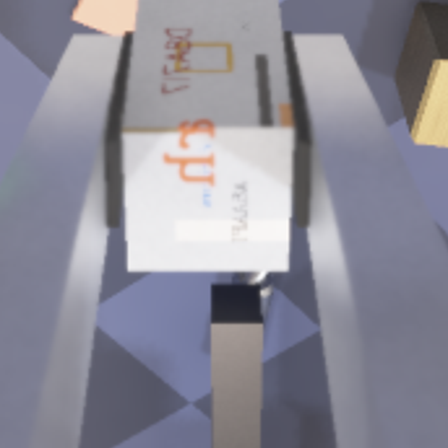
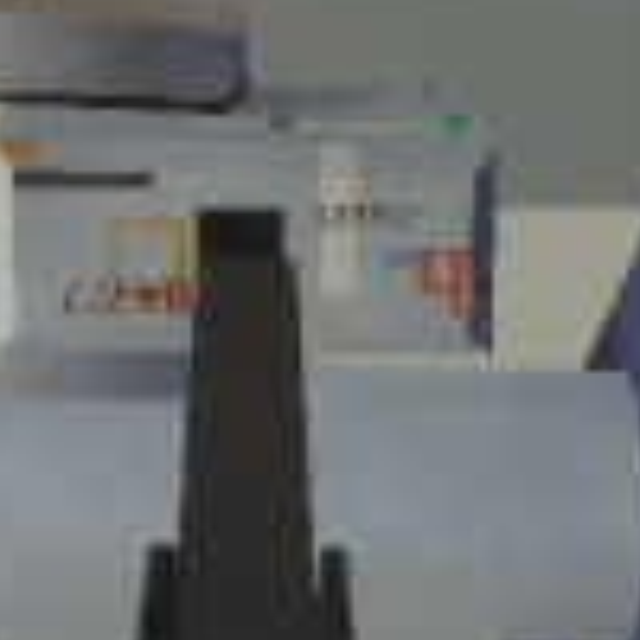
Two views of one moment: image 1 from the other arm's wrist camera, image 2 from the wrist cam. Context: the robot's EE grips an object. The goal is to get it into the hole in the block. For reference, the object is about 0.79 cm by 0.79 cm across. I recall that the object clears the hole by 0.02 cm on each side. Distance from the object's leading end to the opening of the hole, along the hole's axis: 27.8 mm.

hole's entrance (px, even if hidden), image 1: (210, 163)
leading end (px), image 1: (236, 303)
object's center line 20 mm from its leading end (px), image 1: (235, 394)
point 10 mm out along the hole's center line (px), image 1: (210, 217)
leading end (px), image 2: (245, 307)
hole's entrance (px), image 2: (239, 252)
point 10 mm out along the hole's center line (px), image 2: (238, 287)
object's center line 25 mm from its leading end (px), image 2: (245, 420)
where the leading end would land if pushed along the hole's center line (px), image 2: (247, 208)
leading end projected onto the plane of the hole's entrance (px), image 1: (238, 160)
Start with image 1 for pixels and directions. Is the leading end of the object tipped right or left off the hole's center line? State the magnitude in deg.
0°
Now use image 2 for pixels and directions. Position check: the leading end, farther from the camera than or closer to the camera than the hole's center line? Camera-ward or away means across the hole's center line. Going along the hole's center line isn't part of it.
closer
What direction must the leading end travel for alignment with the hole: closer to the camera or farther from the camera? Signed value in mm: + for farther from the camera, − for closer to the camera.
4.1
